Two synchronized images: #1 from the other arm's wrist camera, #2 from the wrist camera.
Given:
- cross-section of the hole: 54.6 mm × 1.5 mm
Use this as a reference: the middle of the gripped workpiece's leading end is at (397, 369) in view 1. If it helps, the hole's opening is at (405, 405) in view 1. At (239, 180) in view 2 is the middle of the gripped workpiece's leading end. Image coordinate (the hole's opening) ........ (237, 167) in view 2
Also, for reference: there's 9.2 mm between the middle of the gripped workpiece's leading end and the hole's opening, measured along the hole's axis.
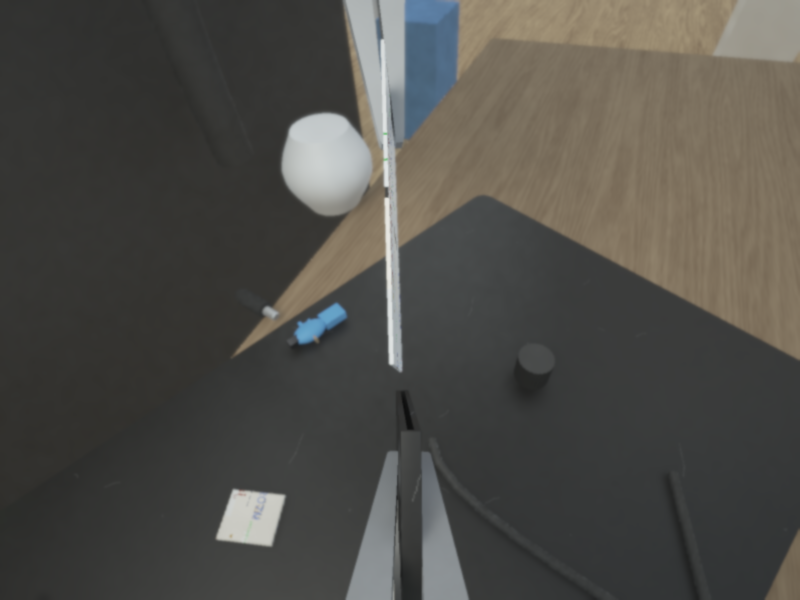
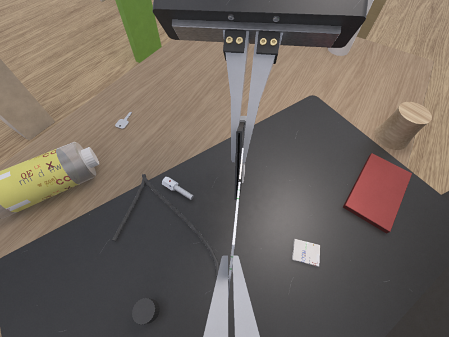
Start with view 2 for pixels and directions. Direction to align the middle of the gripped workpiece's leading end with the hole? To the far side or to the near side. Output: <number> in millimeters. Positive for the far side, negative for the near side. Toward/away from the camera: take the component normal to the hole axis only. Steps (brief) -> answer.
View 2: tip at (239, 180), hole at (237, 167)
View 1: tip at (397, 369), hole at (405, 405)
Let g be the gap along the axis, d the offset away from view 2's camera, and s the offset to the right in view 2
s ≈ 2.9 mm
In view 2 it looks 9.2 mm out along the axis: 0.38 g + 0.93 d - 0.02 s = 9.2
In view 1 it looks 10.2 mm out along the axis: 0.98 g + 0.18 d + 0.02 s = 10.2
Solving: g = 9.2 mm, d = 6.2 mm
Final answer: -6.2
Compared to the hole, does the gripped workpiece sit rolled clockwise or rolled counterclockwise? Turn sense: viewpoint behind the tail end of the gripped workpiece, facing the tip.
clockwise
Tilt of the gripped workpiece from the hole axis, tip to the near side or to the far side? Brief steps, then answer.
If it were straight, the gripped workpiece would be seen about 25° from end-on
It's seen about 33° from end-on
Its tail end leans 33 - 25 = 8° to the far side, so its tip points to the near side
Final answer: near side
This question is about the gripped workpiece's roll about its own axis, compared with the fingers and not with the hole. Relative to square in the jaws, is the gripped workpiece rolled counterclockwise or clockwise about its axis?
clockwise
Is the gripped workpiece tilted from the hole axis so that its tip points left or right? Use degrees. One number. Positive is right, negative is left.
-2
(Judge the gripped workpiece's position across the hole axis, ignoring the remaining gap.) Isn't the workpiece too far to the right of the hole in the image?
Yes
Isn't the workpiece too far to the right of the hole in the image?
Yes
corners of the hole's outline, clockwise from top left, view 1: (400, 391), (404, 391), (414, 428), (406, 429)
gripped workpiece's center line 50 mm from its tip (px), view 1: (392, 207)
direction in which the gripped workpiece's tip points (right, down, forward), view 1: [0.03, 0.98, -0.20]
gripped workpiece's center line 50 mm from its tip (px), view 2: (234, 228)
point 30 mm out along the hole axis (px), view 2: (234, 184)
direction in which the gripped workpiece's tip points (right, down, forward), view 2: [0.11, -0.49, 0.86]
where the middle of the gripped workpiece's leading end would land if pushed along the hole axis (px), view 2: (240, 175)
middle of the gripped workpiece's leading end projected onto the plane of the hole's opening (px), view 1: (397, 401)
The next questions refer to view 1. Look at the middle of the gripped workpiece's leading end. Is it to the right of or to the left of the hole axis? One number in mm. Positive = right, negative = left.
-2.2
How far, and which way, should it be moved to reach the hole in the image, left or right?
2.2 mm right
